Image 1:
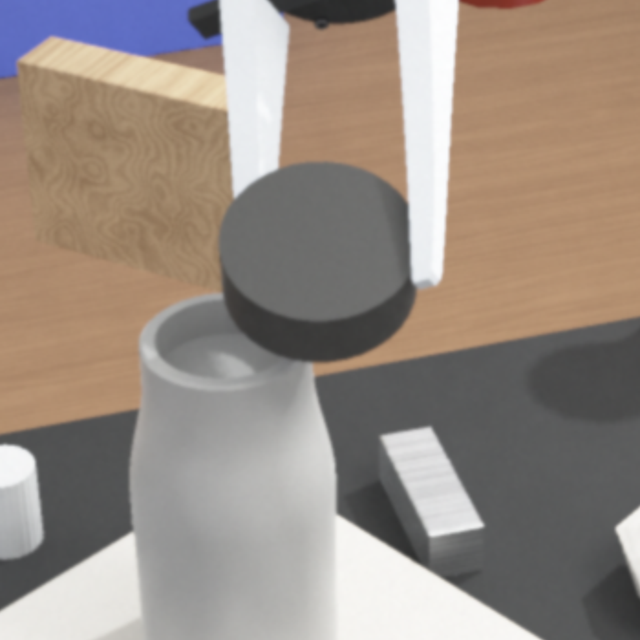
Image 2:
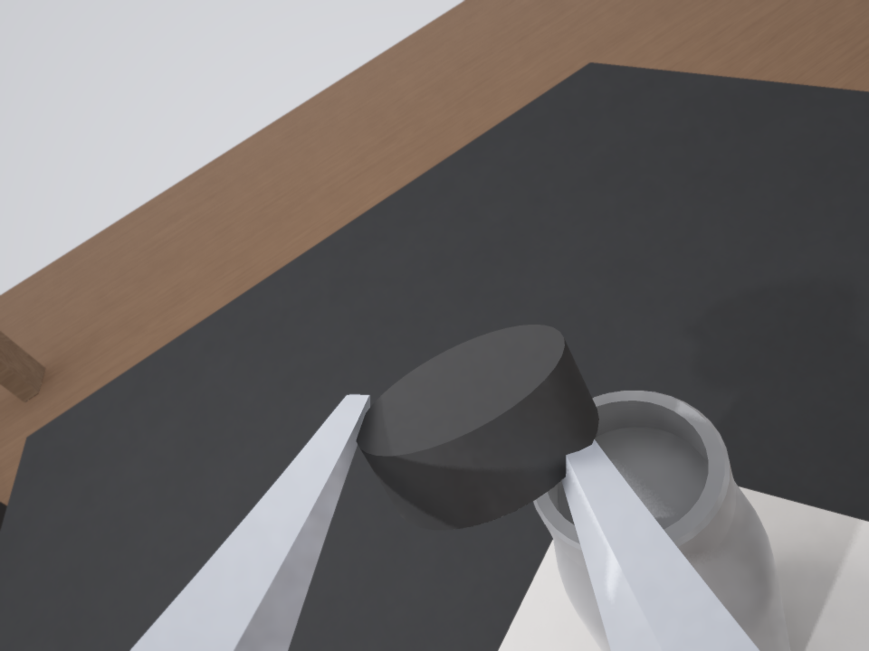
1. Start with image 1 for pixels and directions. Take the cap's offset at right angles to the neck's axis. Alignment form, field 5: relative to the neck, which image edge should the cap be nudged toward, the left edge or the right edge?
Left edge
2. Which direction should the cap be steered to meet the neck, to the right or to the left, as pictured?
It should be steered to the left.
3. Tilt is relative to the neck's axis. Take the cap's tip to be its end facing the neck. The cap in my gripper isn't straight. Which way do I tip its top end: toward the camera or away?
Away from the camera.
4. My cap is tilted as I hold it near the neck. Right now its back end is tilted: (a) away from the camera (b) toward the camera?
b
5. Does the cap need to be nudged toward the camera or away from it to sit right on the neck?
Away from it
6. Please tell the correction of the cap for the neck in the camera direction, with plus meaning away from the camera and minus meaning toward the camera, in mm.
+4.4 mm
